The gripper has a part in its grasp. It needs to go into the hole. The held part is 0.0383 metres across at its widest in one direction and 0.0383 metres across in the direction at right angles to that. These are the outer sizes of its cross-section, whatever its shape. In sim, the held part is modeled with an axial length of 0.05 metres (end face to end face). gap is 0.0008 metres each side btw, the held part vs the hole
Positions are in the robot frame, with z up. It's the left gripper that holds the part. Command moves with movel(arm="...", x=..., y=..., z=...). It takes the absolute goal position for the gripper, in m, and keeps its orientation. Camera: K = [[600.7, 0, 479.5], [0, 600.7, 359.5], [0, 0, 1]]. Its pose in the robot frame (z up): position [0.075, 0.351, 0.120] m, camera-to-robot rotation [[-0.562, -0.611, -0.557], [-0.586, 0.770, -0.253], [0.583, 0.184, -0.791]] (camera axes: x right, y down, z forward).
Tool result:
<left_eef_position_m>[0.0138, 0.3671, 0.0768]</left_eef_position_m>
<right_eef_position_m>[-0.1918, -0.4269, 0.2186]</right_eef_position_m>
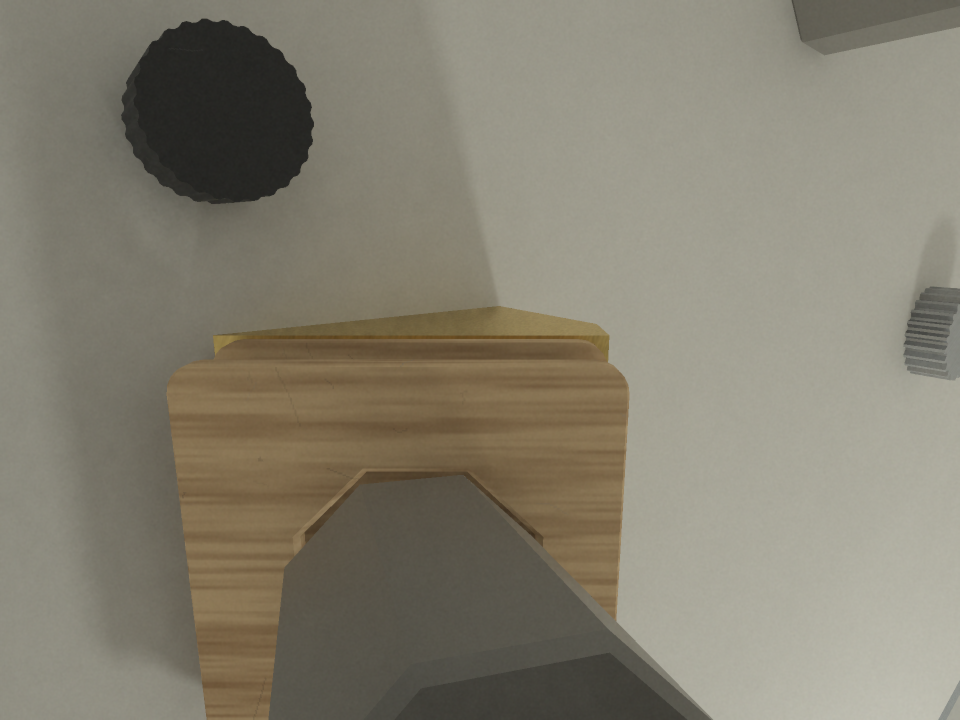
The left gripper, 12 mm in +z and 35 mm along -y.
movel(arm="left", x=0.0138, y=0.3321, z=0.0888)
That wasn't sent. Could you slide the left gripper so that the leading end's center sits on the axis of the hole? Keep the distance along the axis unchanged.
movel(arm="left", x=0.0120, y=0.3691, z=0.0767)
